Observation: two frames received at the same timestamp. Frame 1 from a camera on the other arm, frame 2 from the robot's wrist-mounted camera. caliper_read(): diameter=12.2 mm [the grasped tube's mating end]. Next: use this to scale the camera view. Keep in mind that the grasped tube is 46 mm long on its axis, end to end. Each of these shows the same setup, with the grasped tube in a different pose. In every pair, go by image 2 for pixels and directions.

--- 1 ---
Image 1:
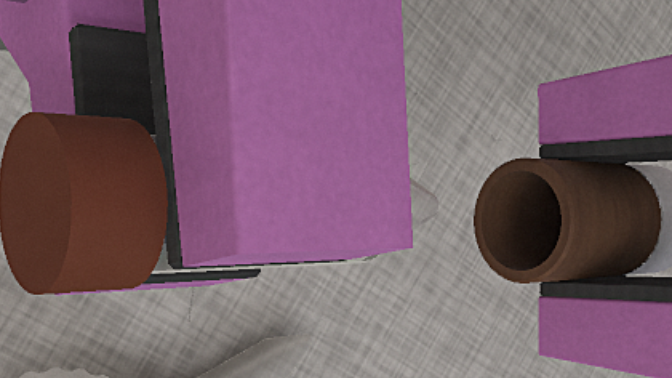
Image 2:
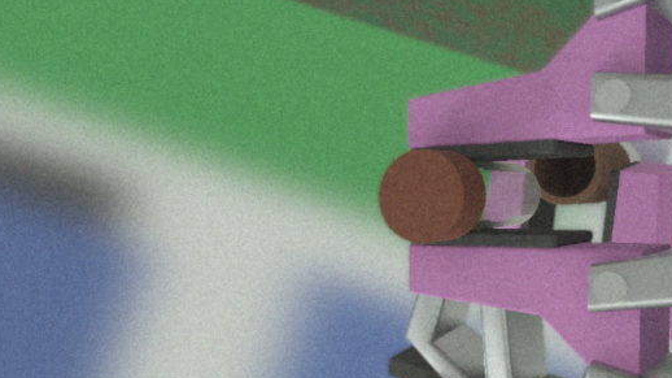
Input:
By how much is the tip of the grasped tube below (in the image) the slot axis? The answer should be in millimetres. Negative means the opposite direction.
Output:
+5.8
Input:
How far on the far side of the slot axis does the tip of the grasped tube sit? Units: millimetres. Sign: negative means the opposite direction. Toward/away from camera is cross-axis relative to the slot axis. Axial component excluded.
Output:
-1.3
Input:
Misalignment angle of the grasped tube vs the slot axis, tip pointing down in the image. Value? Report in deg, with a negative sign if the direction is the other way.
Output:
0.0
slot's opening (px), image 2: [564, 167]

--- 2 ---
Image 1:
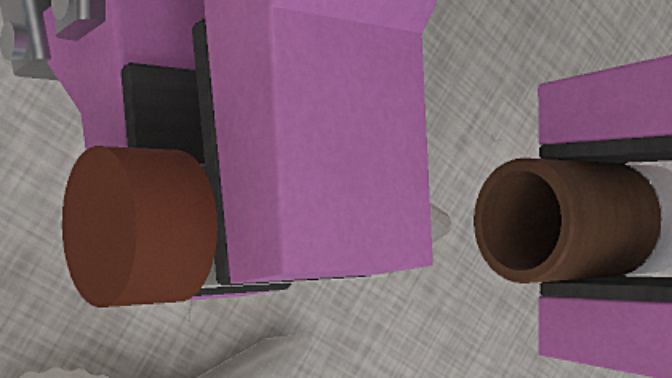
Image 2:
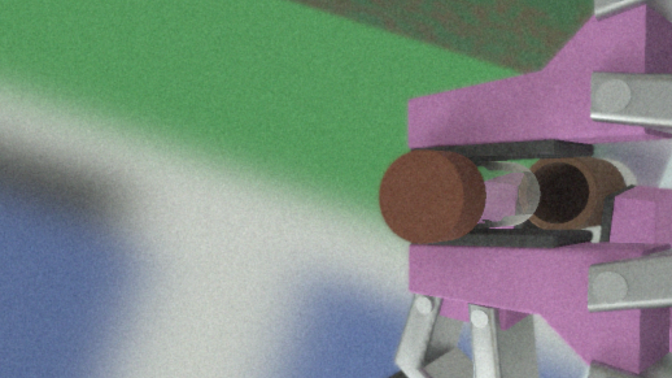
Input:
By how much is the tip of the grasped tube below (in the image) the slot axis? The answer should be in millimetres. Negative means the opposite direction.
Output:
0.0
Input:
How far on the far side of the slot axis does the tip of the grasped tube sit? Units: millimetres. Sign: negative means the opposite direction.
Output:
+0.3
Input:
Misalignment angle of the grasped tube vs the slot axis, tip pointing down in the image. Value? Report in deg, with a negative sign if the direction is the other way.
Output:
-0.4
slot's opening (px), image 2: [556, 193]

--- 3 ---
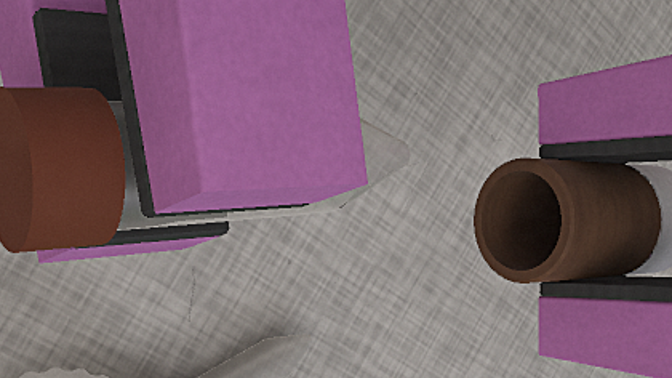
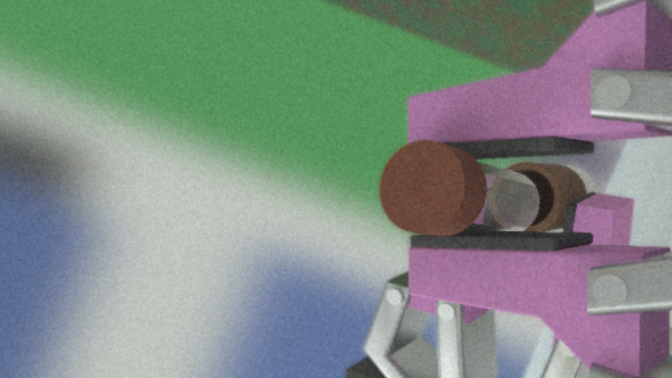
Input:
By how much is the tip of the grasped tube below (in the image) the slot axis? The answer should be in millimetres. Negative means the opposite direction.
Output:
+2.0
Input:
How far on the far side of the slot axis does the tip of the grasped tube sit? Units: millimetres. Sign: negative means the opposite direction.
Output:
-7.7
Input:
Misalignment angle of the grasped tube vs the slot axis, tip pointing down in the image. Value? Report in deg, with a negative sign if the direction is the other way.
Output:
+5.4
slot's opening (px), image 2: [524, 198]

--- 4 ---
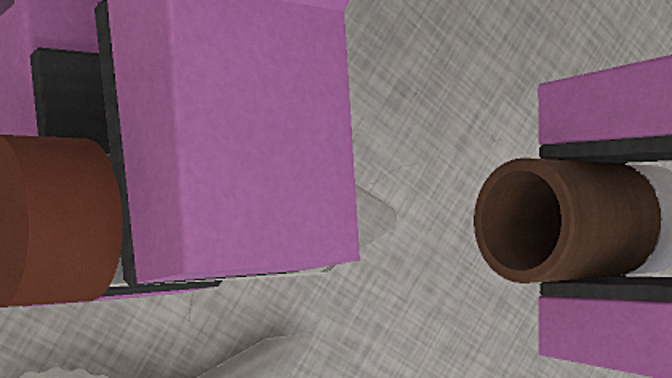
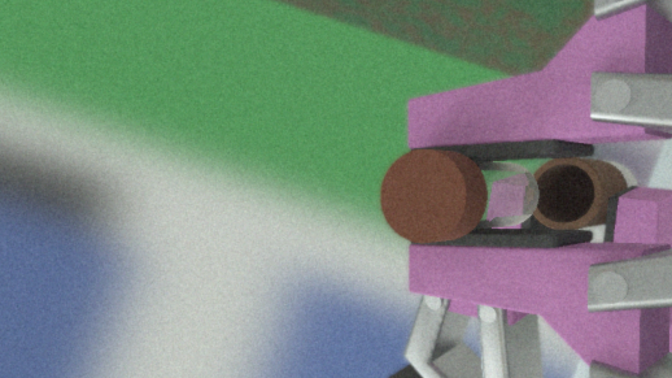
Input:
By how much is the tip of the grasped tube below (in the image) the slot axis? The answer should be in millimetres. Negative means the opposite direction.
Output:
0.0
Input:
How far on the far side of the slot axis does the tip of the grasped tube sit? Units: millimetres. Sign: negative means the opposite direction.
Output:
-0.5
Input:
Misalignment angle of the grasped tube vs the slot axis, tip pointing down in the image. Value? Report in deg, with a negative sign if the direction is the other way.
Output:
0.0
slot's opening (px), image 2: [563, 193]

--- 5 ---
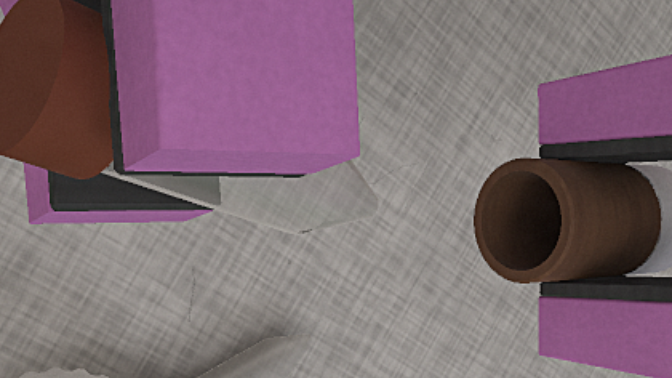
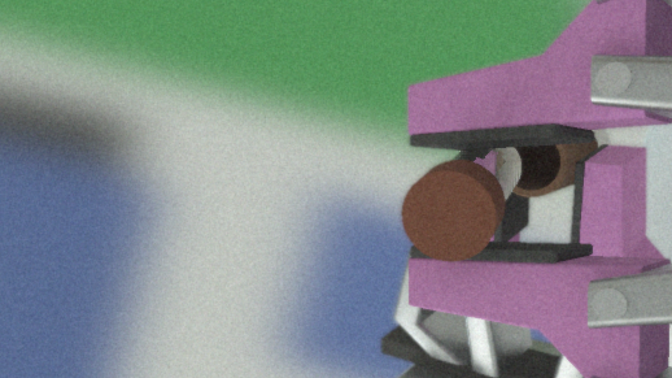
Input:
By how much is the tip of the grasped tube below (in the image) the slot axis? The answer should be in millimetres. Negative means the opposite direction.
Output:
-3.1
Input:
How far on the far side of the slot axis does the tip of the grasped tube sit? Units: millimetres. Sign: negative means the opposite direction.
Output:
-3.2
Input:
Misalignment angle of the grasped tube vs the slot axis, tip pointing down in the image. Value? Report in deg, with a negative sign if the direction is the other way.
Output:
-9.6
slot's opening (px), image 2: [531, 161]

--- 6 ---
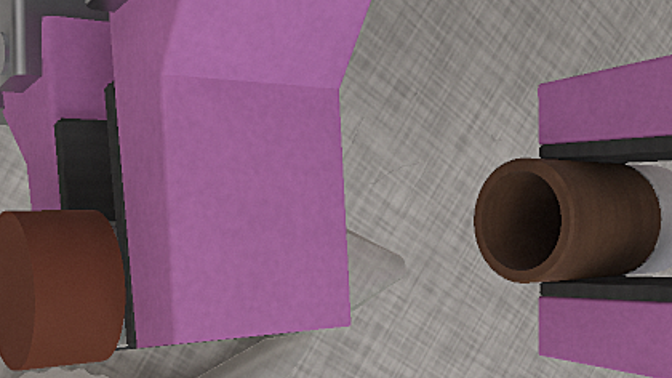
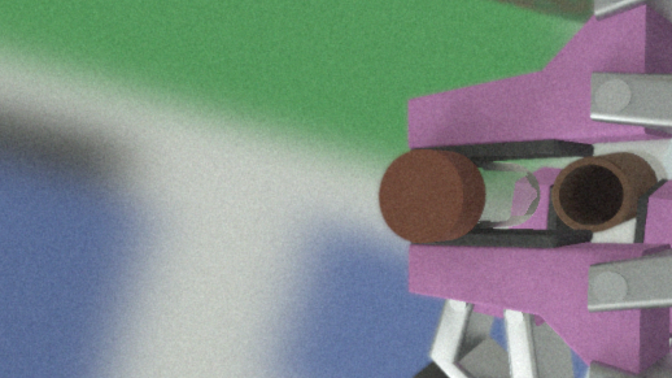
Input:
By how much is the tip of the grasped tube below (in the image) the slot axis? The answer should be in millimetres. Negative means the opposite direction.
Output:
-3.5
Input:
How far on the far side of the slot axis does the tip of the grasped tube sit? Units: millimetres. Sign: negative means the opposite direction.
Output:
+4.4
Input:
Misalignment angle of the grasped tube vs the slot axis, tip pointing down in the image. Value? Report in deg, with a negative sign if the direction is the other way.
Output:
+4.7
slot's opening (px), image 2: [590, 195]
